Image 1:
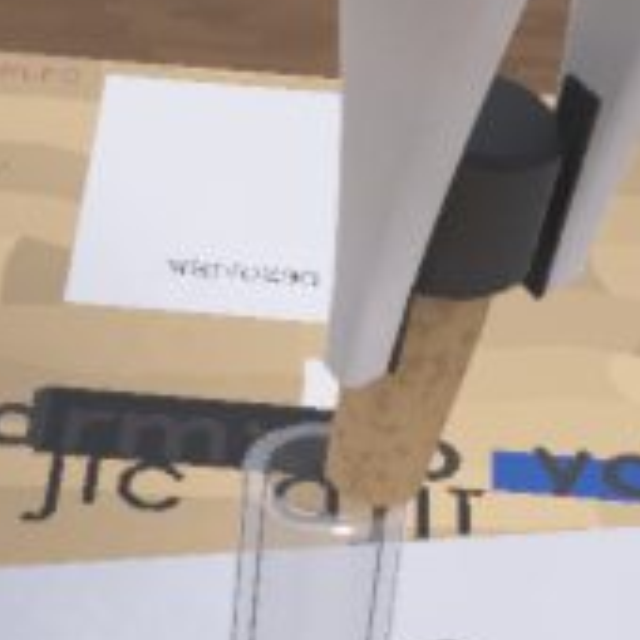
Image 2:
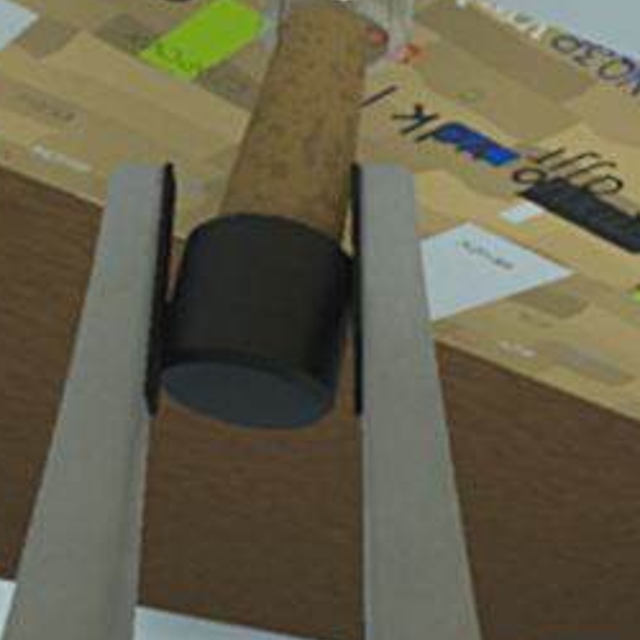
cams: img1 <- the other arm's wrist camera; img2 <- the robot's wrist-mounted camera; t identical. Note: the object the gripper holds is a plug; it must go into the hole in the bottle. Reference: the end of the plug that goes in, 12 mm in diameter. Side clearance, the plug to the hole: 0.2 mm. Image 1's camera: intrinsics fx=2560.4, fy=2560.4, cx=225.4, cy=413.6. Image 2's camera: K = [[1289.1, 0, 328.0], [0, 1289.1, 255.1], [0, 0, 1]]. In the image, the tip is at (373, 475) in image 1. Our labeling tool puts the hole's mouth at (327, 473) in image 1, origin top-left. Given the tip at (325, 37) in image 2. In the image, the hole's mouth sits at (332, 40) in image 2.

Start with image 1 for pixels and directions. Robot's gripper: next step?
Swing the plug's tail end 6.8° left and 2.1° toward the camera, pivoting on its tip. Shift the plug 0.004 m left and 0.004 m away from the camera. Then slide it straight in.
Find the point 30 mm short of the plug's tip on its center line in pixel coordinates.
(445, 212)
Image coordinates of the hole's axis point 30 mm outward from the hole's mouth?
(354, 216)
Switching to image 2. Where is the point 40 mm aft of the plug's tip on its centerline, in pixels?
(242, 392)
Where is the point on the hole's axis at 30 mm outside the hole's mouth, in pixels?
(310, 294)
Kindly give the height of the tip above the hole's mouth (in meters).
0.004 m
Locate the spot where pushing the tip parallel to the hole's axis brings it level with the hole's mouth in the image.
(328, 8)
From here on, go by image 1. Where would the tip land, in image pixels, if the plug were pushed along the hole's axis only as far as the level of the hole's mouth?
(369, 504)
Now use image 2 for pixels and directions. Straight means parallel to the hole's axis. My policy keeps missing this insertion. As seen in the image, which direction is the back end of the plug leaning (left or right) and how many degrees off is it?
Left, 6.5 degrees
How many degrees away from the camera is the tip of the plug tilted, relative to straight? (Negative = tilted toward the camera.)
2.9°
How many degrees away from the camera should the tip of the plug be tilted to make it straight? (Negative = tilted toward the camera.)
-2.9°
